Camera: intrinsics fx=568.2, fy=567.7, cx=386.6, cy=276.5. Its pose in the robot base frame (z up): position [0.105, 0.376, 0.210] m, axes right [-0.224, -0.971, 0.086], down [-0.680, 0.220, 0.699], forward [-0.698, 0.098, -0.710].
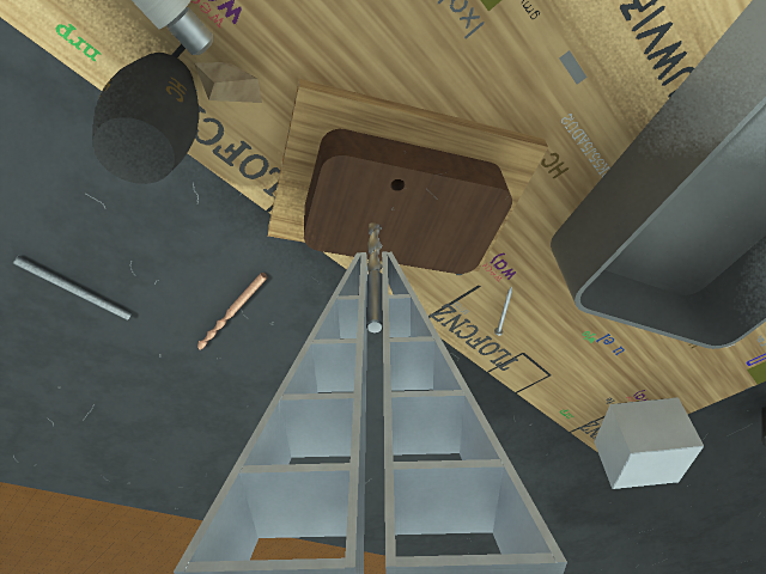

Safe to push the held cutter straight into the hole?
Not yet. Tilt the held cutter's rear end 3 degrees to the right and 9 degrees away from the viewer, pivoting on its leading end. Move the held cutter 10.7 mm to the right and 0.9 mm toward the viewer. Then slide it straight in.
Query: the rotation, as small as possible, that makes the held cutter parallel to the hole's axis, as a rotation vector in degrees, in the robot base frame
[2, -9, 0]
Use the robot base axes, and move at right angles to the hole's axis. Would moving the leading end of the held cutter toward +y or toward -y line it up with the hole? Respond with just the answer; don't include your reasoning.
-y
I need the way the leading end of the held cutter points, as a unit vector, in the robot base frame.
[-0.16, -0.04, -0.99]
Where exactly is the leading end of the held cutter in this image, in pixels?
(375, 225)
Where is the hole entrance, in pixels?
(397, 185)
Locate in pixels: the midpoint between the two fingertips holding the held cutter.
(374, 266)
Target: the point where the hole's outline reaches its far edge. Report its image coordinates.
(398, 190)
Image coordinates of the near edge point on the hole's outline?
(397, 179)
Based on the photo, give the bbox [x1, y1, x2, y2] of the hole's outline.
[390, 179, 404, 190]
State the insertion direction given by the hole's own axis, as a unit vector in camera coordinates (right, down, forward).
[-0.09, -0.70, 0.71]
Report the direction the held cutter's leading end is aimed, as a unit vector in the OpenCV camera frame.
[-0.01, -0.59, 0.81]
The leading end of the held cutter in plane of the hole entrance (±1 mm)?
no
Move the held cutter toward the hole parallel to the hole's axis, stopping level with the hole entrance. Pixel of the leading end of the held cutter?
(371, 190)
